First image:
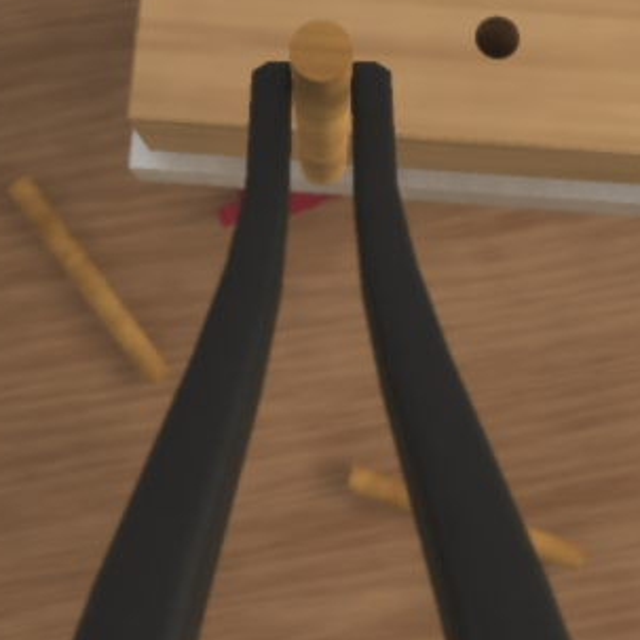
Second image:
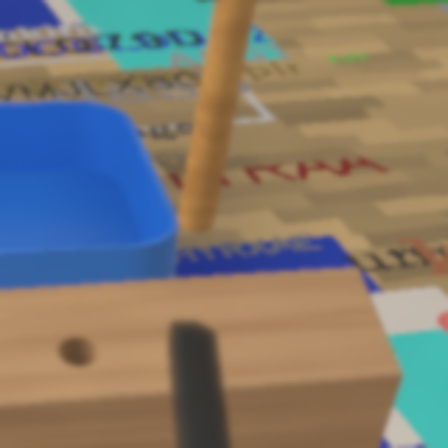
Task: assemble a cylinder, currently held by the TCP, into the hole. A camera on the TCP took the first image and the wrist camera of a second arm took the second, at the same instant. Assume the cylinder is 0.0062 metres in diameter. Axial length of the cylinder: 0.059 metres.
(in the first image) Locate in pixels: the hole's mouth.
(497, 37)
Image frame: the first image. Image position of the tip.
(322, 162)
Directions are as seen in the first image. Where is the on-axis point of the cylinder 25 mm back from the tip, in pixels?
(322, 124)
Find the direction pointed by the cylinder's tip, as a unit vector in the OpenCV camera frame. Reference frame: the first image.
[-0.01, 0.27, 0.96]
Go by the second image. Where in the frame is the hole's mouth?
(77, 351)
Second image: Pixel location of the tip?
(196, 220)
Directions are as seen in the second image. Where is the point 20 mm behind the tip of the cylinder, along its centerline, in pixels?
(212, 129)
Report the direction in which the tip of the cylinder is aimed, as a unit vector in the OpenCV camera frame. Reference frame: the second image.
[-0.07, 0.70, 0.71]
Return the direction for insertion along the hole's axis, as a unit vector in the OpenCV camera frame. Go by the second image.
[-0.08, 0.71, 0.70]
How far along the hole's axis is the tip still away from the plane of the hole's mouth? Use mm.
7.4 mm
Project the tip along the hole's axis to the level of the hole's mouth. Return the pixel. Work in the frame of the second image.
(190, 252)
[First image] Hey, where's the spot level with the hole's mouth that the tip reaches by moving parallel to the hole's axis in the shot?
(323, 171)
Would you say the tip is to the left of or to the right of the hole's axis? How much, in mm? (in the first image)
24.9 mm left
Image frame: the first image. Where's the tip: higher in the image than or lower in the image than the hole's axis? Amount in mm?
19.4 mm lower
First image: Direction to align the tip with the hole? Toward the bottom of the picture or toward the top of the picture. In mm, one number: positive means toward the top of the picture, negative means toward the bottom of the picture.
19.4
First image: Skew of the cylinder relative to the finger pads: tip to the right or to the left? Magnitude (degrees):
0°
